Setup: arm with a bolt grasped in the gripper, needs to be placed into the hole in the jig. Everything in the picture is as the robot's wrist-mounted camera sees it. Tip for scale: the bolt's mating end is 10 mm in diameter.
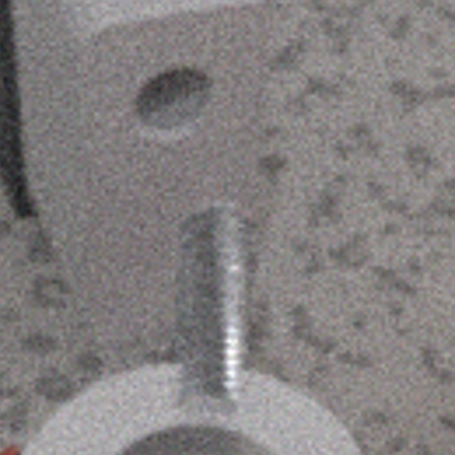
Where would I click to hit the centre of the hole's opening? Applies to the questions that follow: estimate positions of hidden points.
(174, 104)
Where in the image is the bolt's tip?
(218, 227)
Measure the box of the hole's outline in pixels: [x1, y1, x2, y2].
[136, 72, 212, 135]
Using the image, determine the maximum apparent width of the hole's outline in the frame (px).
80
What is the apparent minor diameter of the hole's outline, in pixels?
58
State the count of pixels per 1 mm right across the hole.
7.3
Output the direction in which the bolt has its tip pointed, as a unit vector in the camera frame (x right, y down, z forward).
[0.00, -0.81, 0.58]
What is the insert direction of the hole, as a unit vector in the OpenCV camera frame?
[-0.40, -0.78, 0.47]
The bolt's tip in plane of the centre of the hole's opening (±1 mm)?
no
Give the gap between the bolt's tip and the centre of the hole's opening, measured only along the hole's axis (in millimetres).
19
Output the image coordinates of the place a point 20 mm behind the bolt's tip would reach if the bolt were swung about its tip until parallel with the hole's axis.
(276, 338)
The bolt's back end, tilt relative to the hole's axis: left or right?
left
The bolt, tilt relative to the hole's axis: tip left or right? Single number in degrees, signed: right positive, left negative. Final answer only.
22
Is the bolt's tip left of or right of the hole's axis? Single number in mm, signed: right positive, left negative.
-2
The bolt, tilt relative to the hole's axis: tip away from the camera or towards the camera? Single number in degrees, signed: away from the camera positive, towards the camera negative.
11
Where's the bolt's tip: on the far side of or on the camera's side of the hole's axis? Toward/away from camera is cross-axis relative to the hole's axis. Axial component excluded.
far side
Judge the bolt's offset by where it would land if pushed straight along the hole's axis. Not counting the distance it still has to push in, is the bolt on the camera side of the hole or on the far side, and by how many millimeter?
On the far side, 4 mm.
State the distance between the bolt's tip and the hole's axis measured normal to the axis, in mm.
5
